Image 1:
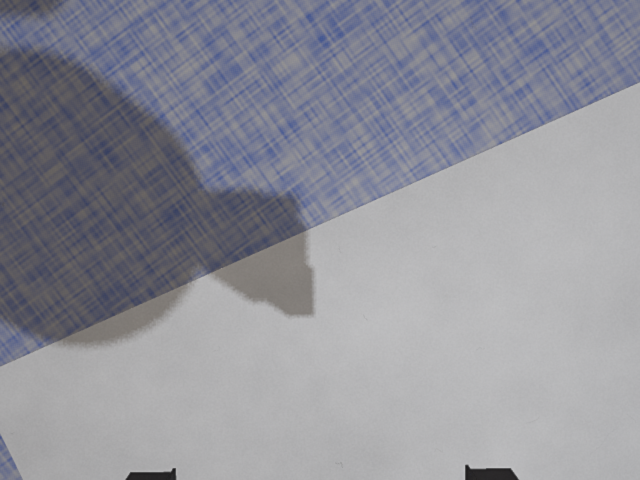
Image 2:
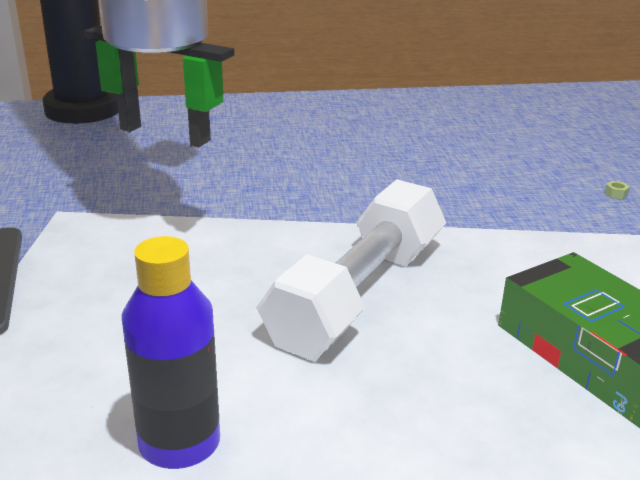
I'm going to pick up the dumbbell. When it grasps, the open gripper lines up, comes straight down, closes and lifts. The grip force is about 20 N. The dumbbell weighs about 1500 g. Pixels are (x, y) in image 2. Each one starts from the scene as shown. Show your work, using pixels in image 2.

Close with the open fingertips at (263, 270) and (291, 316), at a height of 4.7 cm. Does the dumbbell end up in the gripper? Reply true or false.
Way in: clear.
The fingers overlap it by 0.9 cm from their tips.
They meet a corner or a slope.
That's too steep for friction to hold.
Answer: false

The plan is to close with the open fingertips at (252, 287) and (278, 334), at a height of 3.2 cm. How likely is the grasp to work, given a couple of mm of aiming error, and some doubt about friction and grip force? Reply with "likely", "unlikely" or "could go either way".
Way in: clear.
The fingers overlap it by 2.4 cm from their tips.
They meet a corner or a slope.
That's too steep for friction to hold.
Answer: unlikely
